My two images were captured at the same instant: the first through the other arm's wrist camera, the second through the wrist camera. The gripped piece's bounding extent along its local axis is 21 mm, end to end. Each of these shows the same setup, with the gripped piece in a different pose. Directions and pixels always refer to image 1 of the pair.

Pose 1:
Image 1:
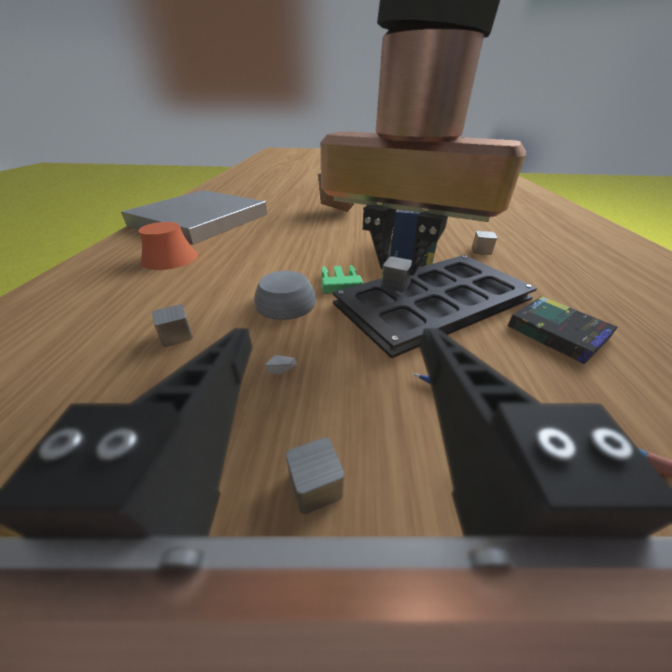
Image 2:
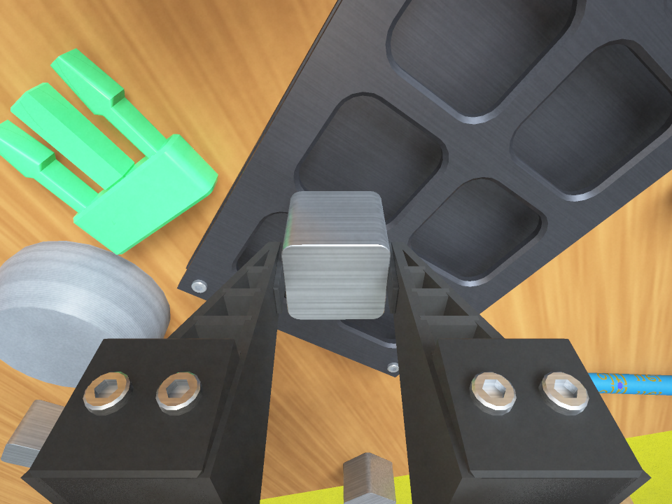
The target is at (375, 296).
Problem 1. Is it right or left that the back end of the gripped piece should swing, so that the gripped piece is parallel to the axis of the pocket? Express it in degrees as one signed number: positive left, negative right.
0
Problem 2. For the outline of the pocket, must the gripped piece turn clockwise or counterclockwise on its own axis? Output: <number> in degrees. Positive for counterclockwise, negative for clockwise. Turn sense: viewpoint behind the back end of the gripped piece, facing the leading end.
-34
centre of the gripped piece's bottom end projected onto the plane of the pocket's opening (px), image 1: (394, 290)

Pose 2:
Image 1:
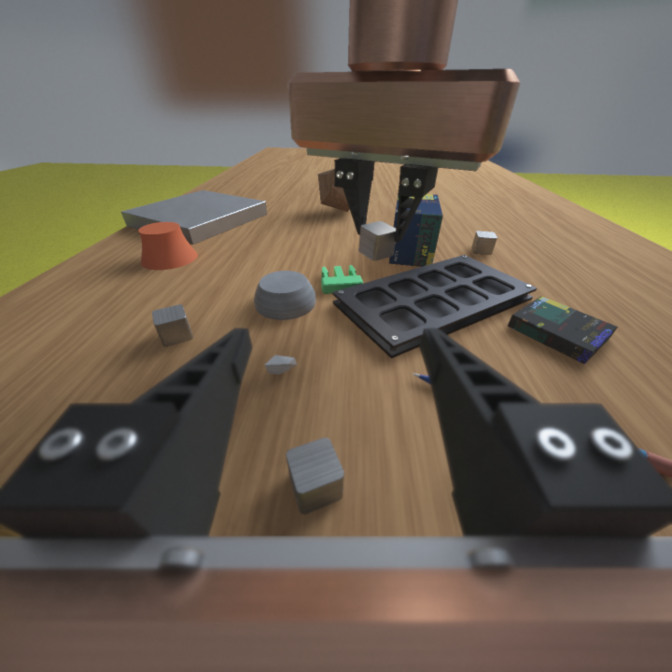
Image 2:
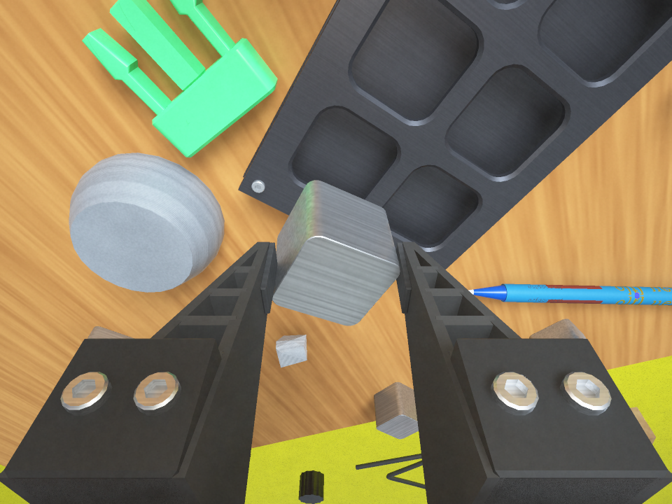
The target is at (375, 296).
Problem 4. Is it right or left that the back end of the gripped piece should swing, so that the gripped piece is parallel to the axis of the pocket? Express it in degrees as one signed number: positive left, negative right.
2
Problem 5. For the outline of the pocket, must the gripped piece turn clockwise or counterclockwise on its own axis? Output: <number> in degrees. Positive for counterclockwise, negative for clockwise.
-4
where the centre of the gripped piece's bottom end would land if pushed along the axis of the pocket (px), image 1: (371, 294)
